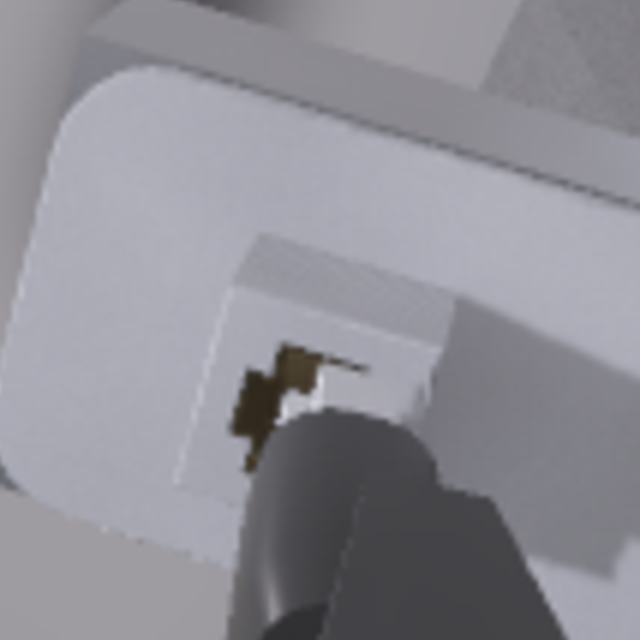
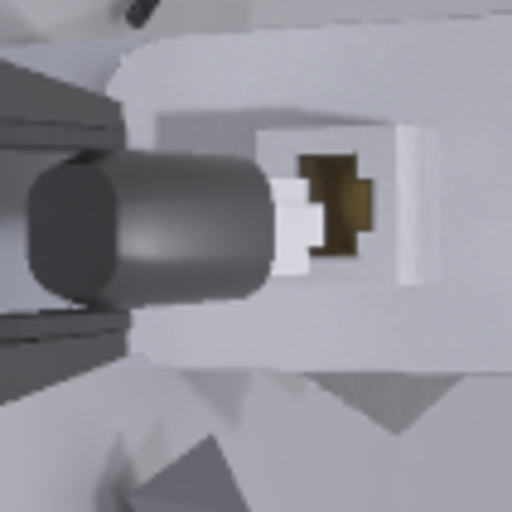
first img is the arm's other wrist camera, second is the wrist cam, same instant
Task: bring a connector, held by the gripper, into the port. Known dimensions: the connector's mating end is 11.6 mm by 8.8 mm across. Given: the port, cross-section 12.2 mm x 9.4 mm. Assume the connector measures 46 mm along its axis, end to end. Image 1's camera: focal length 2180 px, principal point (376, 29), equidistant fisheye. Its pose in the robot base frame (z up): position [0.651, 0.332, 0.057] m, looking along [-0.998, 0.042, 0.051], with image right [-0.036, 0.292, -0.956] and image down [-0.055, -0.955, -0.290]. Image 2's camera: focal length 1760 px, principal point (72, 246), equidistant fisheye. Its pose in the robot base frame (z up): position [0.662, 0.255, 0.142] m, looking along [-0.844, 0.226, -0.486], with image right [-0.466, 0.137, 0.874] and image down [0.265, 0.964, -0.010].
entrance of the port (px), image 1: (305, 421)
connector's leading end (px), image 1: (342, 431)
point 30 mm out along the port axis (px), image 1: (250, 559)
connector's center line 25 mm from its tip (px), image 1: (337, 561)
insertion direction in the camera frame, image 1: [0.11, -0.18, 0.98]
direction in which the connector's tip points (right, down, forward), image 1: [0.00, -0.22, 0.98]
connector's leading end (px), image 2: (285, 227)
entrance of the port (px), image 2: (327, 206)
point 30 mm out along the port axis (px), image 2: (231, 206)
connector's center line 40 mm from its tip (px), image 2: (102, 229)
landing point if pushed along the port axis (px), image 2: (302, 226)
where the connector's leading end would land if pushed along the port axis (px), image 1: (350, 408)
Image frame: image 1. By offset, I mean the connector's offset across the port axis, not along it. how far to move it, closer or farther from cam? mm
farther, 2.7 mm
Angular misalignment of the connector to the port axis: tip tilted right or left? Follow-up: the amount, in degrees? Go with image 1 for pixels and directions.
left, 6 deg
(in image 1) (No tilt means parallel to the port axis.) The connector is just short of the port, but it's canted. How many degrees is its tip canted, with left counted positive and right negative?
+6°
